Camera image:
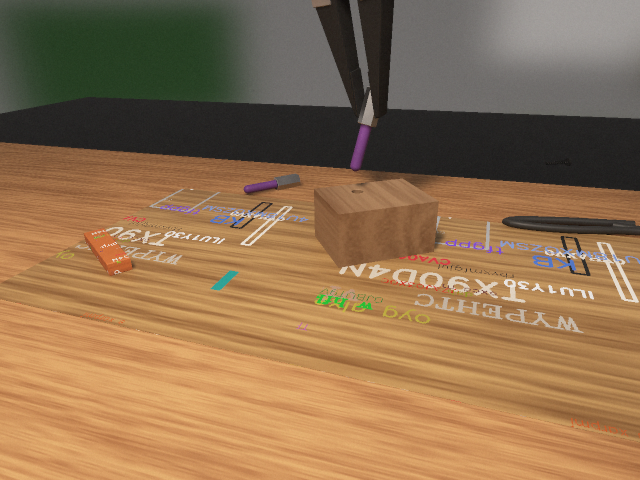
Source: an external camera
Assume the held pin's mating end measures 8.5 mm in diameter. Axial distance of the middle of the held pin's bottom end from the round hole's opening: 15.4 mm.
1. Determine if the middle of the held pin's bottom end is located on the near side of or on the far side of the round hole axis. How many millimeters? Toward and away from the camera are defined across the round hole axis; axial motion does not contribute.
Can't tell exactly from this view: probably between 3.0 mm to the near side and 7.0 mm to the far side. I'd look again from closer, or from another side.
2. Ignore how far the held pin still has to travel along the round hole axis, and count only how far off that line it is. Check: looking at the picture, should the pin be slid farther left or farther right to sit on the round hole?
Farther right
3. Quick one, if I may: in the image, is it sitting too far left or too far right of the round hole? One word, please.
left
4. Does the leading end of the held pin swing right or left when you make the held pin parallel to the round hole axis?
Right
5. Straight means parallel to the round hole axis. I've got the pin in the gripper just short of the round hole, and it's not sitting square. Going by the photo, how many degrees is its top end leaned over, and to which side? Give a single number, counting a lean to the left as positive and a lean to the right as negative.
-14°
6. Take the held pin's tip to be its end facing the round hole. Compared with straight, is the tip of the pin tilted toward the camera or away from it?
The tip is tilted 9° toward the camera.
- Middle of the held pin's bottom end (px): (354, 171)
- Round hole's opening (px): (357, 191)
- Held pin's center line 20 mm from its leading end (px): (361, 145)
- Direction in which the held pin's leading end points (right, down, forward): [-0.24, 0.93, 0.28]
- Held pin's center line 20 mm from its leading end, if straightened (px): (354, 145)
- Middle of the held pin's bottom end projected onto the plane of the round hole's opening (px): (354, 190)
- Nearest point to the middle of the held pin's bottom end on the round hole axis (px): (357, 172)
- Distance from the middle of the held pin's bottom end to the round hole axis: 3.9 mm
